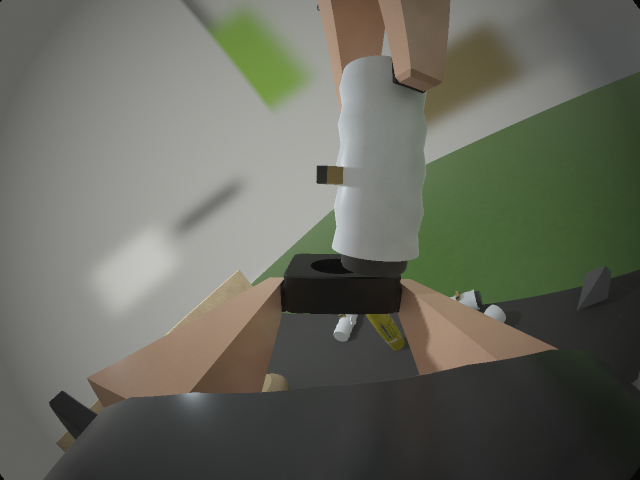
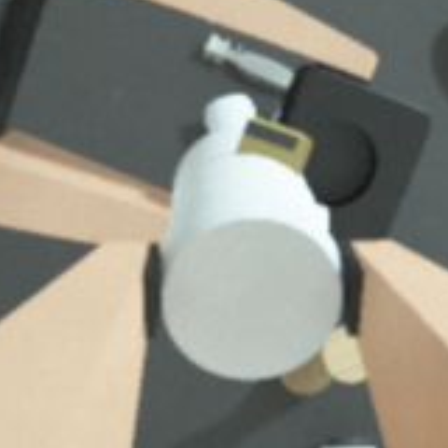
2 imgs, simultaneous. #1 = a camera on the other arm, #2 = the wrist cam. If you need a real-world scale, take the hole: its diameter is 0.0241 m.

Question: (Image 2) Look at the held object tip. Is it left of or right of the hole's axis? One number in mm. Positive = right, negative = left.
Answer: -26.1

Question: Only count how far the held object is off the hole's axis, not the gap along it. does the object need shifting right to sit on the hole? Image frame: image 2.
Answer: yes
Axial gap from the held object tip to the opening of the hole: 6.8 mm
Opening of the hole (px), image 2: [333, 164]

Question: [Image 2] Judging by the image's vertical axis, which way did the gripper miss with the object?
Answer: Down
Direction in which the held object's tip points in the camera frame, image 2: [0.03, -0.20, 0.98]
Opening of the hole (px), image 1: [337, 265]

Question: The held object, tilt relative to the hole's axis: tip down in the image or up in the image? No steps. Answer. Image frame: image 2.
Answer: Up

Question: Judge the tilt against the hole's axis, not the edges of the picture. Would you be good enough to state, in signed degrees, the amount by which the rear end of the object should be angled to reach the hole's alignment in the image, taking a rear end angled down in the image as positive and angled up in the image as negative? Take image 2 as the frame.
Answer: -2°
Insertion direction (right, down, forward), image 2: [0.01, -0.17, 0.99]
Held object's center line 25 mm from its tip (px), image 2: [240, 214]
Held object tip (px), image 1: [373, 266]
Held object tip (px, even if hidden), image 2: [236, 183]
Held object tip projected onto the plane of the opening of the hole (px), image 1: [372, 284]
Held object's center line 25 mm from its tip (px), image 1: [379, 195]
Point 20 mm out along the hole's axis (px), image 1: [338, 221]

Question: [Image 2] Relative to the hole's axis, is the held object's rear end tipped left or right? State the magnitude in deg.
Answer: 1° left
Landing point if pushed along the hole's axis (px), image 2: [235, 177]
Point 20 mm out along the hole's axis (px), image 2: [350, 181]

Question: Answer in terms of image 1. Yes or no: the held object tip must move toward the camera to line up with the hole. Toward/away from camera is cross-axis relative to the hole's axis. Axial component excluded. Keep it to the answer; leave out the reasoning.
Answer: No

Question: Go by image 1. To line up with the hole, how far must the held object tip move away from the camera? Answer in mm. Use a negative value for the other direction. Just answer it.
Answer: 22.0
